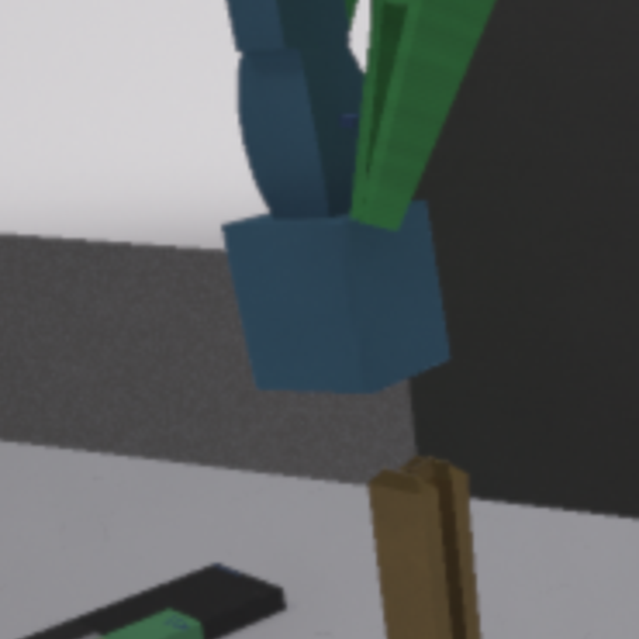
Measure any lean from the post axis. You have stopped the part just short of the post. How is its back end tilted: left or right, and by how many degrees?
Left, 3°
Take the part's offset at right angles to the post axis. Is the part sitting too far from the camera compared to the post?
Yes
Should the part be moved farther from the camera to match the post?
No
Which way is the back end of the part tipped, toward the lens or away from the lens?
Away from the lens
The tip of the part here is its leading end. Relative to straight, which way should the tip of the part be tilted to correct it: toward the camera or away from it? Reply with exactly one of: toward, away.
away
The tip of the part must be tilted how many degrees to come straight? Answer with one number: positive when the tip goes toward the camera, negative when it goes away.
-3°
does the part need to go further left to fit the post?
no
